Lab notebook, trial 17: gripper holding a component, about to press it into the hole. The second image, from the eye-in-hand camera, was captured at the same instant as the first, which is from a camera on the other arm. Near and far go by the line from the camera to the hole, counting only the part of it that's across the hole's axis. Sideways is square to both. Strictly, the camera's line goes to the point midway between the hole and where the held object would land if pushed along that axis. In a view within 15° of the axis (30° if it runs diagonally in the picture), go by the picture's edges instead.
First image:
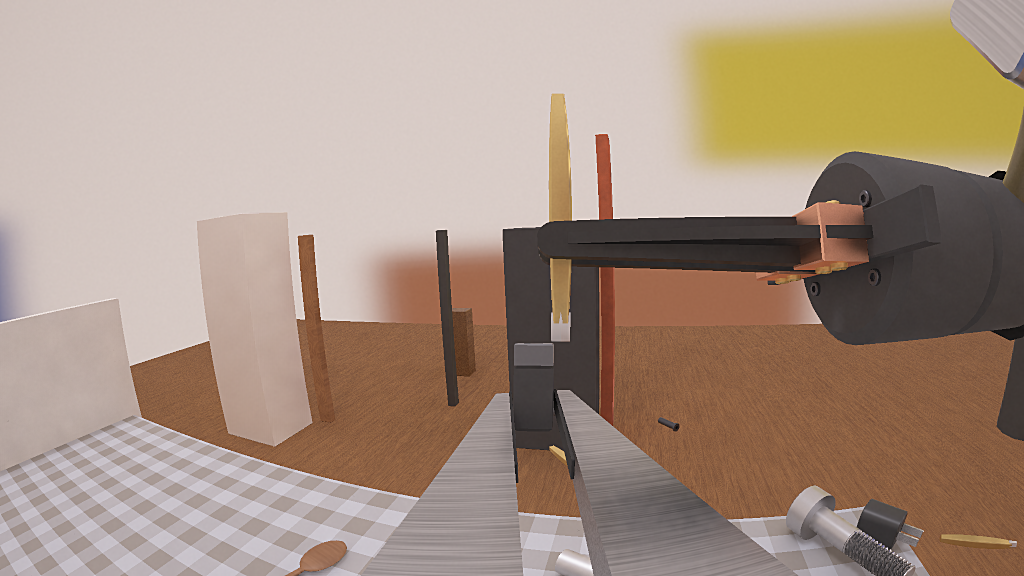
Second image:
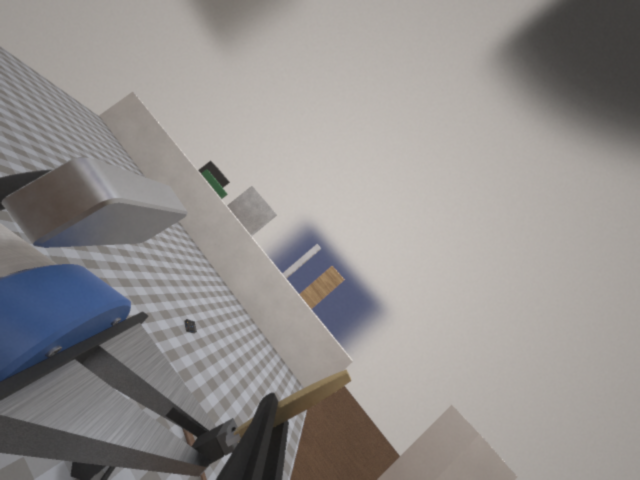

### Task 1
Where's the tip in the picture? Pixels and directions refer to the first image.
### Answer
(560, 341)

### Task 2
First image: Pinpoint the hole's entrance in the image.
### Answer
(534, 343)

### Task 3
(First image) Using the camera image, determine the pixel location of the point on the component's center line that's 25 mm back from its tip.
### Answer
(560, 251)

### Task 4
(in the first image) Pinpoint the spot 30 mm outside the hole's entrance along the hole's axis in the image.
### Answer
(535, 237)

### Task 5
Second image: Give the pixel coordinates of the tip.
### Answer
(228, 440)

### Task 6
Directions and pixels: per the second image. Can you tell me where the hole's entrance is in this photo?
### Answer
(234, 433)

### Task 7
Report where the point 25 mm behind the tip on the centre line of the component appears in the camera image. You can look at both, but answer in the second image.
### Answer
(270, 417)

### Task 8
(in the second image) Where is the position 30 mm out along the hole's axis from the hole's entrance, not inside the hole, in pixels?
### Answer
(281, 407)

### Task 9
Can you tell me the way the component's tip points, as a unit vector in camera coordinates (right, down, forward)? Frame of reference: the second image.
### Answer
[-0.89, 0.45, -0.05]

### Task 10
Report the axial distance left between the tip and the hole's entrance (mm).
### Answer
0.6

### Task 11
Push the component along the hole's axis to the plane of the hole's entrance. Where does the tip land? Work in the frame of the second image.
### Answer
(227, 440)

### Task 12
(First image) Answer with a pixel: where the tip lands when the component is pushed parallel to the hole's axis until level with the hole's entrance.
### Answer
(560, 343)

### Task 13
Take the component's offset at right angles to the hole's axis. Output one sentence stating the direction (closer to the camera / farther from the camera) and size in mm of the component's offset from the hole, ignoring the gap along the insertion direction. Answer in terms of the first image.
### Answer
The component is 2.2 mm closer to the camera.
